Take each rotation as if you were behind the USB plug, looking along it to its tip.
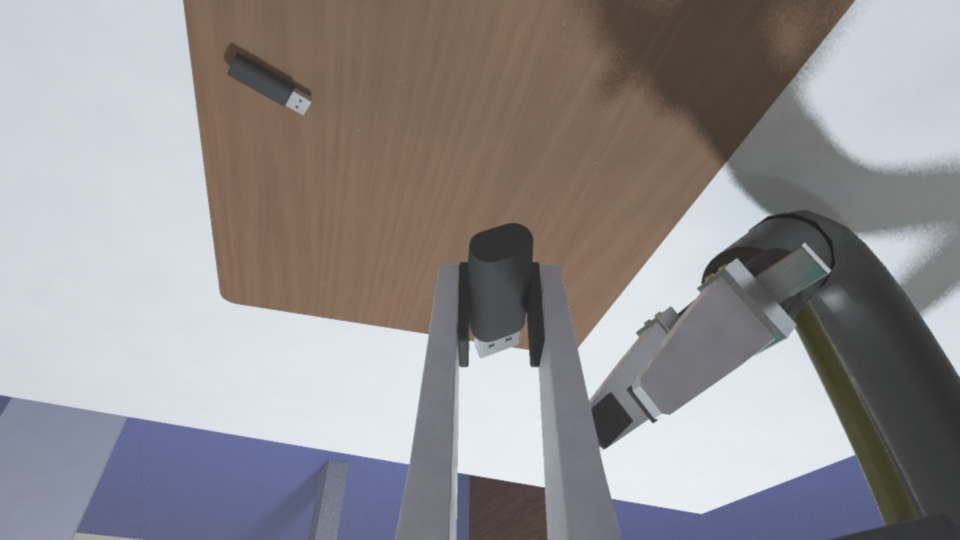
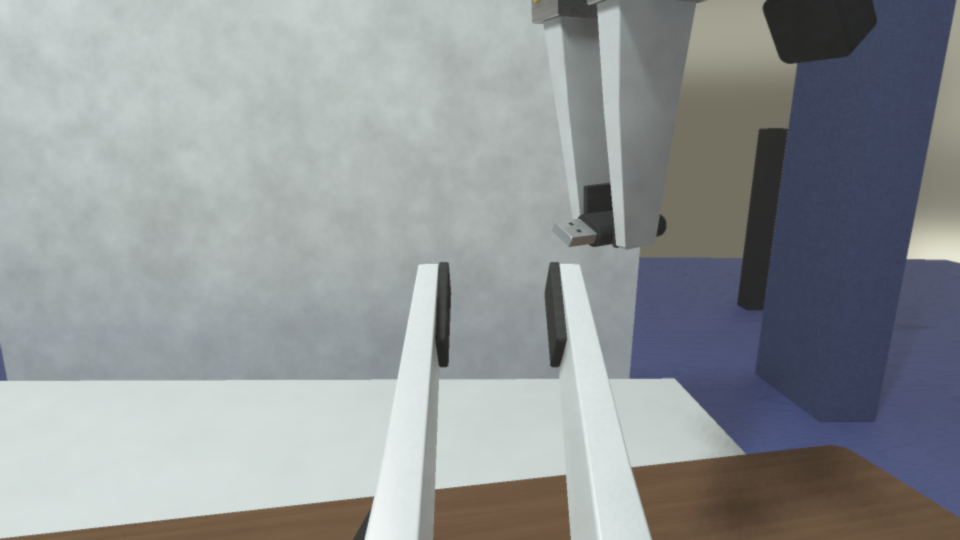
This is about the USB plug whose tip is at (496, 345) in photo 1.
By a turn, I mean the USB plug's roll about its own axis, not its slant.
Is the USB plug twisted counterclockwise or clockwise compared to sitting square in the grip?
Counterclockwise
